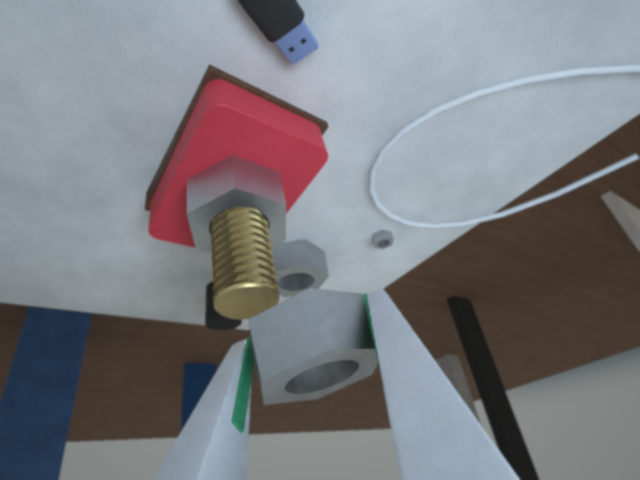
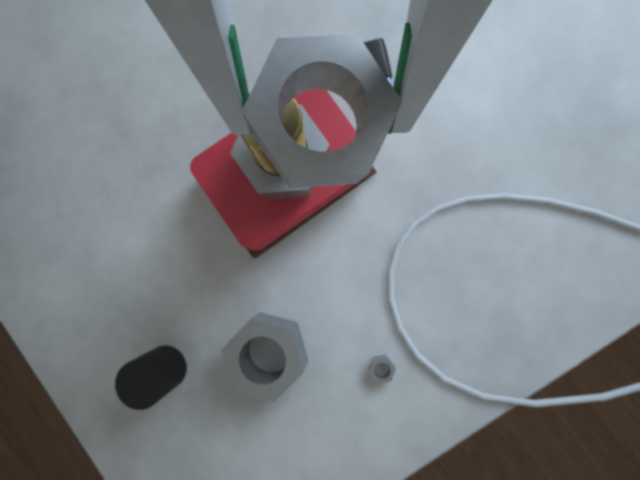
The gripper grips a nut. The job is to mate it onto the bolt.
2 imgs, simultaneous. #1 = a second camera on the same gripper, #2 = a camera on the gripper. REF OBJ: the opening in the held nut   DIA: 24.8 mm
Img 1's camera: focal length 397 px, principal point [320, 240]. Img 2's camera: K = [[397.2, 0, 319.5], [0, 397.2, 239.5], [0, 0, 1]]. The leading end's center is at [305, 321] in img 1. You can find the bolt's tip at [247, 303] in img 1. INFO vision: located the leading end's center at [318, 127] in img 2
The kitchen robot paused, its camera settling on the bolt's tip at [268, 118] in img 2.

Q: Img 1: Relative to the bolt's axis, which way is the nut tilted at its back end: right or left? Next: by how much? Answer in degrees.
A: right, 5°

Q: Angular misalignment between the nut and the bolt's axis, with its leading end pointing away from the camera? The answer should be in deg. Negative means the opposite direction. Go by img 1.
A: -2

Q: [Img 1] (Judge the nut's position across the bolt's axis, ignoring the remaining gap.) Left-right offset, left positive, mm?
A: -19.1 mm

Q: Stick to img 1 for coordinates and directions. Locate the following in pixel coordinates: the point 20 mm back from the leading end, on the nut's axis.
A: [322, 376]

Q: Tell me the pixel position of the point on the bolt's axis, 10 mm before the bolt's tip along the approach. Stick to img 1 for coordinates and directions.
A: [249, 328]

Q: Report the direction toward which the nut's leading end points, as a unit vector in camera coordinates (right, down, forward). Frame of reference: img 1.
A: [-0.29, -0.77, 0.58]

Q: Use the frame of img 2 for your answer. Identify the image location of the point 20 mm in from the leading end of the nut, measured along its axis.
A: [323, 106]

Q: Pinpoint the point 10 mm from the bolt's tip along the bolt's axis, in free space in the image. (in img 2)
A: [264, 106]

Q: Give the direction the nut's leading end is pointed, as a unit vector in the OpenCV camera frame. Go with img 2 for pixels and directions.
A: [-0.07, -0.01, 1.00]

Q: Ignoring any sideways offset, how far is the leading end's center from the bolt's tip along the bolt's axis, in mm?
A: 10.6 mm

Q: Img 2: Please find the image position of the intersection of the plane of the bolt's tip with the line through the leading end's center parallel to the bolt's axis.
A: [318, 137]

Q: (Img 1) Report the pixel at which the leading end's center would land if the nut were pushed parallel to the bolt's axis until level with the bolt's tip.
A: [300, 295]
